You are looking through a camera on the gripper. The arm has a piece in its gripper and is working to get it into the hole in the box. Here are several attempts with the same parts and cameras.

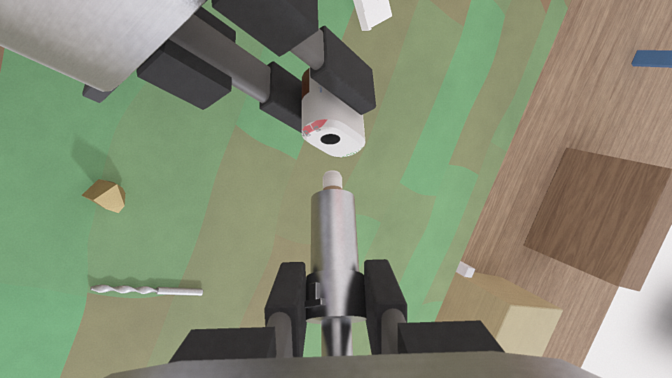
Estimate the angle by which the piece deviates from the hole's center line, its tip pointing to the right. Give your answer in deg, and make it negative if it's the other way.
0
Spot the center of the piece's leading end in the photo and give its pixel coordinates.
[332, 174]
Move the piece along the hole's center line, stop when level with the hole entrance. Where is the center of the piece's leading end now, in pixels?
[330, 135]

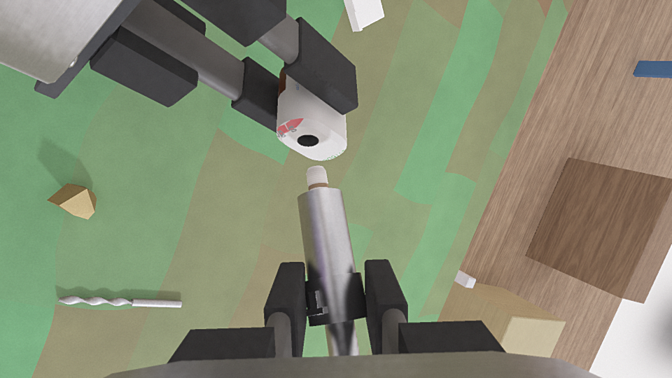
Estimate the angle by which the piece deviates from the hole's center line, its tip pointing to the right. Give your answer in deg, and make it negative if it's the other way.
-8
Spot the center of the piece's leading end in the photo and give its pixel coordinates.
[315, 168]
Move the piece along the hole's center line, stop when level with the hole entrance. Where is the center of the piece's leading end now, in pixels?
[315, 142]

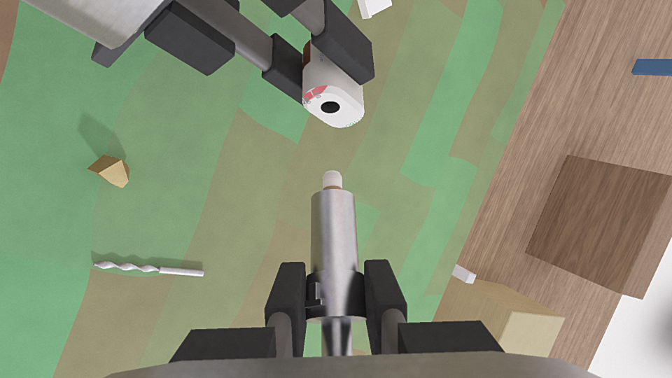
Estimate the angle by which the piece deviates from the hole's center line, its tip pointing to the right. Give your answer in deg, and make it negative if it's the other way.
0
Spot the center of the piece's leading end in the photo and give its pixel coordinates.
[332, 174]
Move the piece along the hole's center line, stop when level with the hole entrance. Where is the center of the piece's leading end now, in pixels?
[330, 107]
